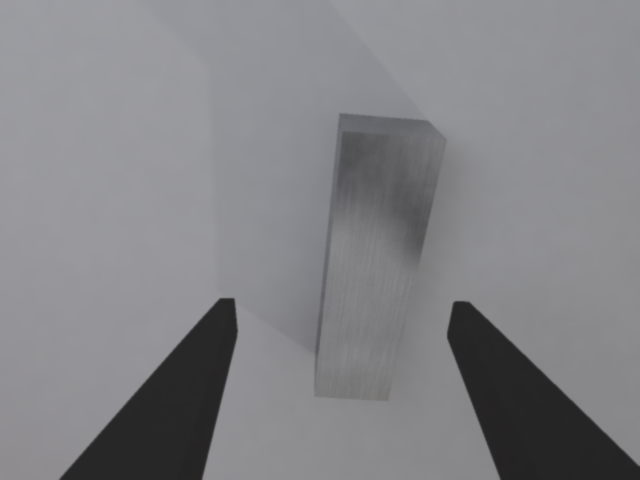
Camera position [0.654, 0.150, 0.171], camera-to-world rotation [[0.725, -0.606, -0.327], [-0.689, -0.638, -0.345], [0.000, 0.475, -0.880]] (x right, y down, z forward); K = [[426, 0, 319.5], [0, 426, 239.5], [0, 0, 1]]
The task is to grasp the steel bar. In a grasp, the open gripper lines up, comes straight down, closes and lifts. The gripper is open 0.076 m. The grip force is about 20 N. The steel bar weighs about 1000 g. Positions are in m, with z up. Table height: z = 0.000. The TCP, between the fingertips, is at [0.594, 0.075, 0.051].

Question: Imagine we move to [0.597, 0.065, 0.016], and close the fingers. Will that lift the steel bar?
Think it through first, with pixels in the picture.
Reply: Open fingertips: [272, 273] and [447, 275]
Their height above the table: 0.016 m
Way in: clear.
The fingers overlap it by 0.012 m from their tips.
Width at the pads: 0.036 m
Once gripped, the pads press on it head-on.
Weight: about 1000 g
Center of mass: [366, 271], 0.001 m horizontally from the middle of where it's gripped
The pads can hold that.
Answer: Yes.
